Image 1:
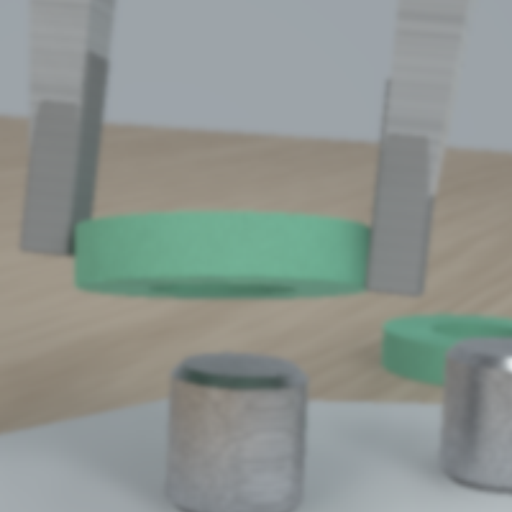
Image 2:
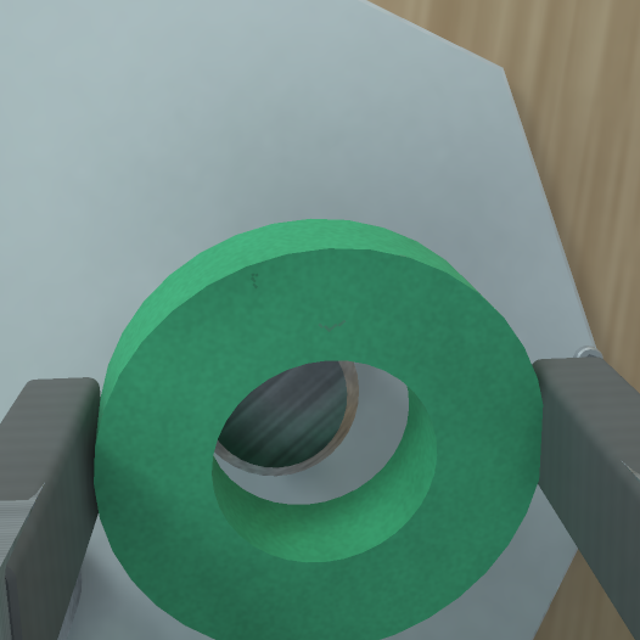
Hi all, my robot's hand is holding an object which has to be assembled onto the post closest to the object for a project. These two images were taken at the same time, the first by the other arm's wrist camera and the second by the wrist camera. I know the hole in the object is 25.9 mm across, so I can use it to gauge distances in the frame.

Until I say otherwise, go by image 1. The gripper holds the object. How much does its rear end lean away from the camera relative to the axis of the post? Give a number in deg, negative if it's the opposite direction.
+14
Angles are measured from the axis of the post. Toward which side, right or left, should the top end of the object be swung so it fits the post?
right
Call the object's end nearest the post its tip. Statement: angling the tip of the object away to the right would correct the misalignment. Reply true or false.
false
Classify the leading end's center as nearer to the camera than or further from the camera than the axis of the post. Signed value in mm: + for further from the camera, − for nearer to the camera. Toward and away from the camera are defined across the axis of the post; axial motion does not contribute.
-0.8
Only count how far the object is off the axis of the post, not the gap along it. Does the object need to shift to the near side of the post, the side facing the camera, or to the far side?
far
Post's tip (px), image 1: (240, 364)
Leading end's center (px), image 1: (222, 289)
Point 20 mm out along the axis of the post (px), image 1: (245, 252)
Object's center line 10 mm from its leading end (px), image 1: (222, 232)
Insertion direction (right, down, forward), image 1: [-0.04, 0.99, 0.13]
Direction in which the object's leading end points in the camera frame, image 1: [-0.01, 0.99, -0.11]
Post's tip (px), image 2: (275, 396)
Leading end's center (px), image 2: (308, 415)
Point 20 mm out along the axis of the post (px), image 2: (284, 447)
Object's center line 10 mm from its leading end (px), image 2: (325, 461)
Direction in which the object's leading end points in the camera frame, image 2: [-0.12, -0.25, 0.96]
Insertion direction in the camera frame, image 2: [-0.02, -0.03, 1.00]
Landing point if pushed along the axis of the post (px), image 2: (299, 384)
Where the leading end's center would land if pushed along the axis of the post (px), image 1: (219, 364)
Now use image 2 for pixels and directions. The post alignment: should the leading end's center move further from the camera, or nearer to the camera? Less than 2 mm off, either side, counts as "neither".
neither
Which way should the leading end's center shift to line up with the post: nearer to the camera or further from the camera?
Further
